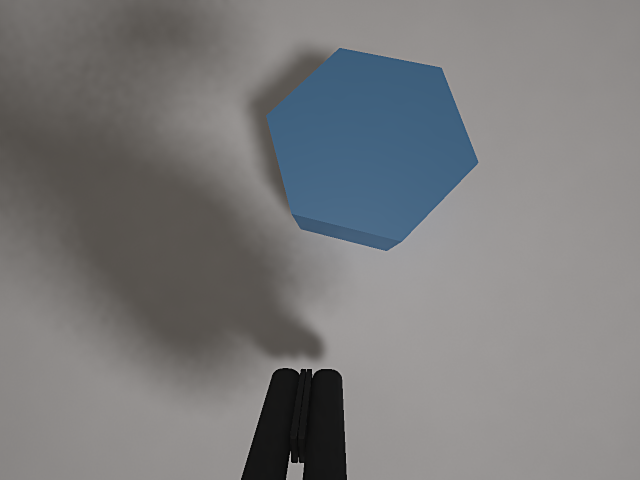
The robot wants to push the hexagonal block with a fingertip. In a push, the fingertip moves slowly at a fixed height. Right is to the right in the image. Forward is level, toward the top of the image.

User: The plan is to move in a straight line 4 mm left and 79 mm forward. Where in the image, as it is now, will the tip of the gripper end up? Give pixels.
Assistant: (298, 175)

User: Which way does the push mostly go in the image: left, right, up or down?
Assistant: up

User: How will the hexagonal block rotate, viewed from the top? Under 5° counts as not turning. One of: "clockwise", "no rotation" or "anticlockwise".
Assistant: clockwise

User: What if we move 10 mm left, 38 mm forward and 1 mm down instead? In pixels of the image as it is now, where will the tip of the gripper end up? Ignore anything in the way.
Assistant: (283, 274)
